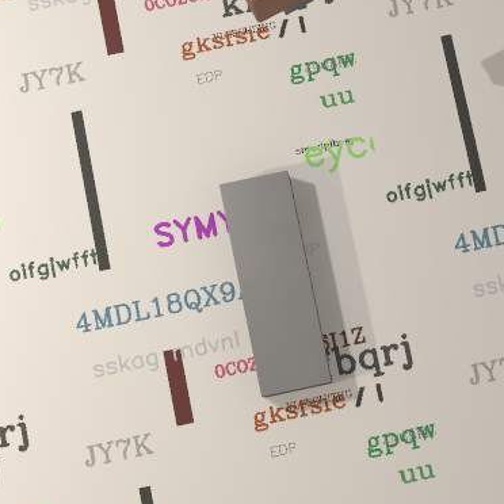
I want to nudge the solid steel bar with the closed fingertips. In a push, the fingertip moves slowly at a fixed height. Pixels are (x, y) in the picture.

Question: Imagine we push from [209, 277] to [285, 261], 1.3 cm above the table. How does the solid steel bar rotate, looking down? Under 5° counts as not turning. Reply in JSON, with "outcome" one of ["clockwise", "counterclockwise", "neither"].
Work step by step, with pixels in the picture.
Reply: In the picture, it goes mostly right.
The center of mass is at [276, 284].
The push's line passes above the center of mass.
Pushing right, above the center of mass, turns it clockwise.
Answer: {"outcome": "clockwise"}
